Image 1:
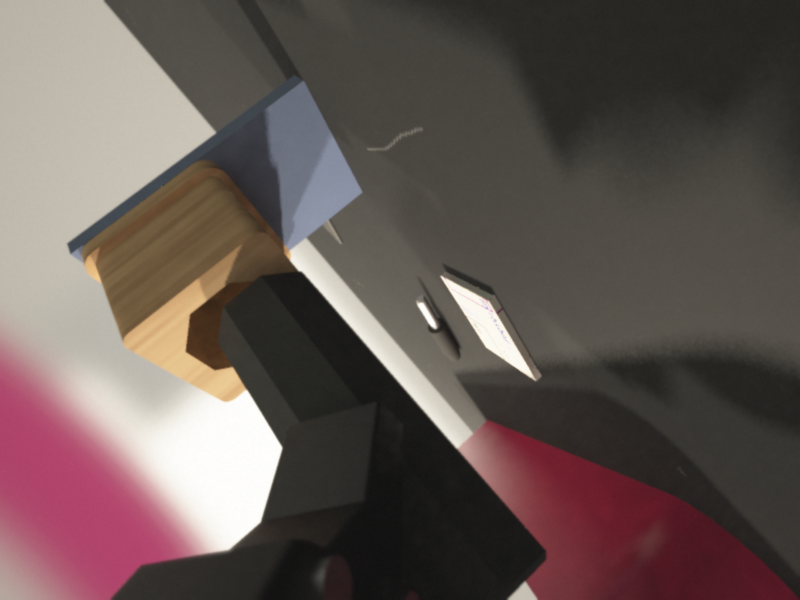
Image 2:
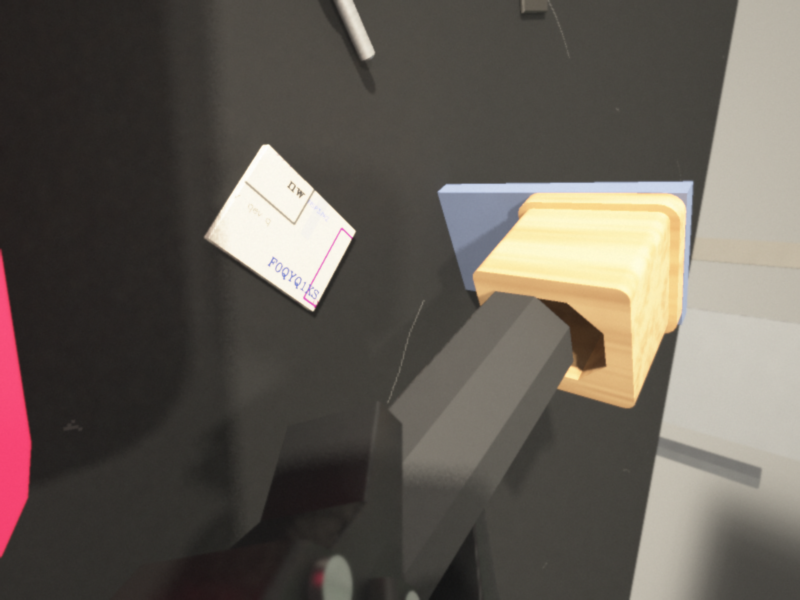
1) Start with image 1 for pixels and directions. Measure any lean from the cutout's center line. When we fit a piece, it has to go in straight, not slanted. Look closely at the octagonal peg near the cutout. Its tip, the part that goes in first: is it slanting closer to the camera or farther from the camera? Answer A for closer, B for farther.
A
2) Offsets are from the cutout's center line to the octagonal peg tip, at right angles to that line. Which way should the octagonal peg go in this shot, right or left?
It should go left.
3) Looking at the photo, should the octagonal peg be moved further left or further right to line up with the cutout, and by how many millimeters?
Further left, 6 mm
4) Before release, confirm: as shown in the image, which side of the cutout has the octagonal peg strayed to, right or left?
Right
